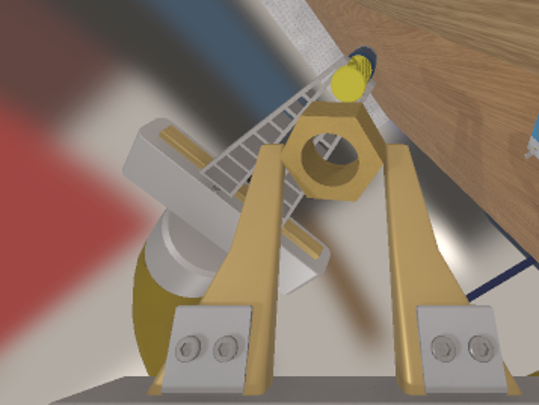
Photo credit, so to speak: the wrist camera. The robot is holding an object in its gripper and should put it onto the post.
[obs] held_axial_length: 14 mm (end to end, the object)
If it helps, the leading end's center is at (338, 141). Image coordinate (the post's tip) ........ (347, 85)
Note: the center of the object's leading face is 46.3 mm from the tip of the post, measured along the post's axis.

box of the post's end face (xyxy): [331, 68, 364, 101]
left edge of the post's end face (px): (331, 85)
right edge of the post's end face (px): (364, 86)
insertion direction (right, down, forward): [0.16, -0.42, 0.90]
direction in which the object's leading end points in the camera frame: [0.20, -0.46, 0.86]
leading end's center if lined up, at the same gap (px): (329, 113)
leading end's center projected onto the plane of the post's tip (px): (353, 105)
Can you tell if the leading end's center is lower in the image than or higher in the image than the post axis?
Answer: lower
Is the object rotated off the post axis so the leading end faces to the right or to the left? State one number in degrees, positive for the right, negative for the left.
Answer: 2
